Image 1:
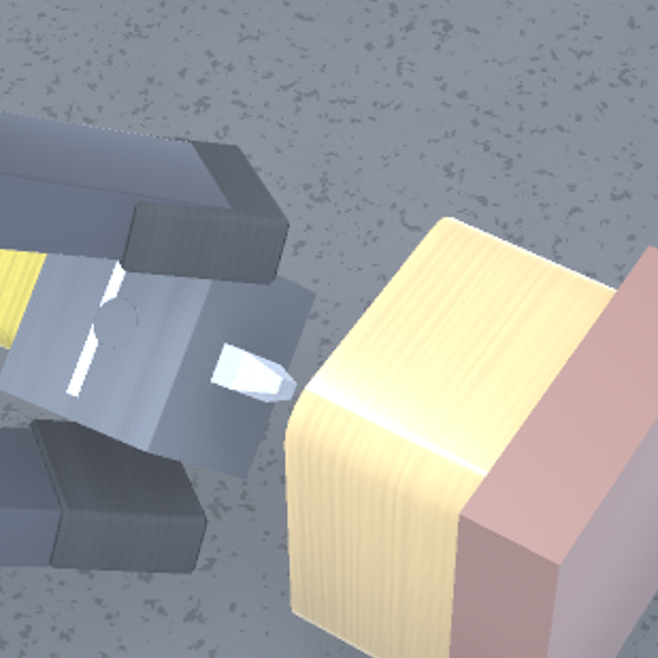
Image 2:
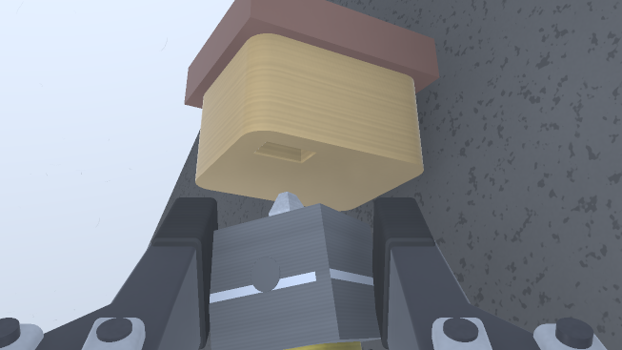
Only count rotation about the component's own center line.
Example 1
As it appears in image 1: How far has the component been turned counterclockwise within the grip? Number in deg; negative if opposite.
-26
